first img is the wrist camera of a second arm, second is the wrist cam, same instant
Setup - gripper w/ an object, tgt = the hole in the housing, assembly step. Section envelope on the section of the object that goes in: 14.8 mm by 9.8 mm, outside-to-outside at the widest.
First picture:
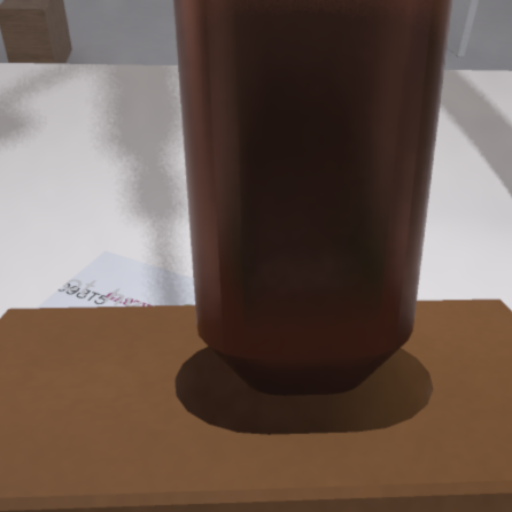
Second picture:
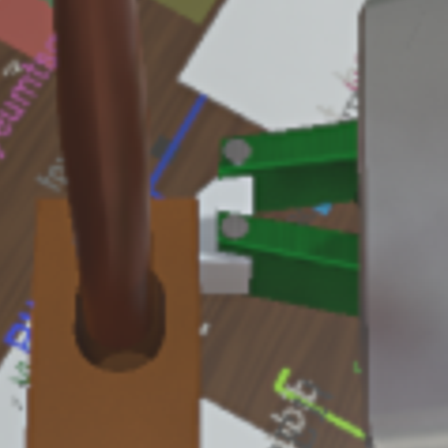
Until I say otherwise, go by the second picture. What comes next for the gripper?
It's lined up and straight, so guide it straight in.

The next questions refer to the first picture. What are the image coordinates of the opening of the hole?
(303, 376)

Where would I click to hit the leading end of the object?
(303, 372)

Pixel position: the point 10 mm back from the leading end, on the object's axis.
(306, 239)

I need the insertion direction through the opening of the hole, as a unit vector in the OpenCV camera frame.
[0.00, 0.89, 0.45]

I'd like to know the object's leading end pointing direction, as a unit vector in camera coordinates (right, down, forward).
[0.00, 0.89, 0.45]

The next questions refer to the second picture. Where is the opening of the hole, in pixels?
(120, 314)

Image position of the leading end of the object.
(120, 314)

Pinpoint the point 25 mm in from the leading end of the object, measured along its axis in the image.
(113, 232)

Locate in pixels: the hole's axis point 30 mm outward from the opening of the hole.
(111, 215)

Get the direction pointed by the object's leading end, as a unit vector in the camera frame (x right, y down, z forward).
[0.00, 0.42, 0.91]

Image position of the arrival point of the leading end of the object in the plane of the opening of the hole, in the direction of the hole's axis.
(120, 314)

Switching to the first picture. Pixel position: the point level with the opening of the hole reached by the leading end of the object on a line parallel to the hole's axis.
(303, 376)
